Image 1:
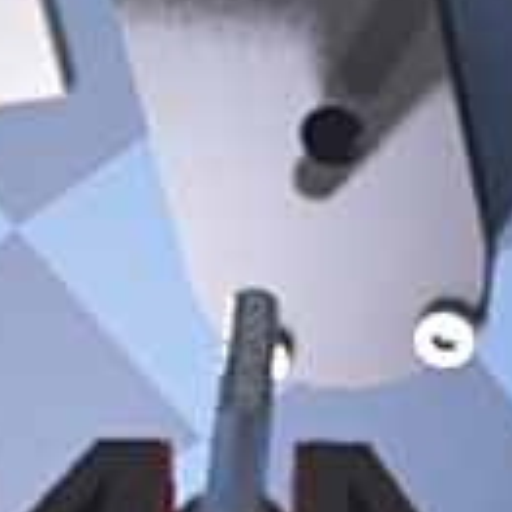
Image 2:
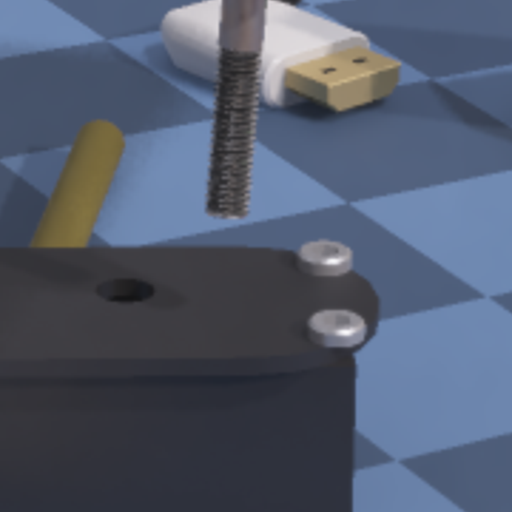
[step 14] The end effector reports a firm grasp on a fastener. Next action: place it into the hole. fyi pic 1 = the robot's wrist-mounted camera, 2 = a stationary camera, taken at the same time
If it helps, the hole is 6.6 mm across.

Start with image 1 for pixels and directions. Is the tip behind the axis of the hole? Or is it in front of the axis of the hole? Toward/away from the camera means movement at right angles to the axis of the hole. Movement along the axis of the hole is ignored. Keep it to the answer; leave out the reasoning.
behind
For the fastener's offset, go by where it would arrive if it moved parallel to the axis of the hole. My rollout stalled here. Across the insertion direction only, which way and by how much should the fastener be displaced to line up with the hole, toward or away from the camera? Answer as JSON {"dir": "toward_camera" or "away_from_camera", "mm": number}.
{"dir": "toward_camera", "mm": 13.2}
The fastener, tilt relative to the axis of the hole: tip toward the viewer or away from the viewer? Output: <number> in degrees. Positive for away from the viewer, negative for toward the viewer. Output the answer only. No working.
0
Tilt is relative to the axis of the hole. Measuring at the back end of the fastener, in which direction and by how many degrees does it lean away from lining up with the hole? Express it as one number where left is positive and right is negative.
-8°
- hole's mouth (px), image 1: [332, 135]
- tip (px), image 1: [254, 307]
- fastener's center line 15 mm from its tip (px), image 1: [244, 405]
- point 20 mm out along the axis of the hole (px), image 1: [299, 233]
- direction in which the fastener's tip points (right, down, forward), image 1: [0.02, -0.41, 0.91]
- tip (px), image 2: [226, 213]
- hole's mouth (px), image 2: [125, 290]
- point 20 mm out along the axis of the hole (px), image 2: [125, 122]
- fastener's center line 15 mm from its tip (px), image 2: [237, 79]
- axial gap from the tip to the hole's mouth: 12.6 mm
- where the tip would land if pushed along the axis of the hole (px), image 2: [224, 319]
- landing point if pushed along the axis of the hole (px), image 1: [277, 243]
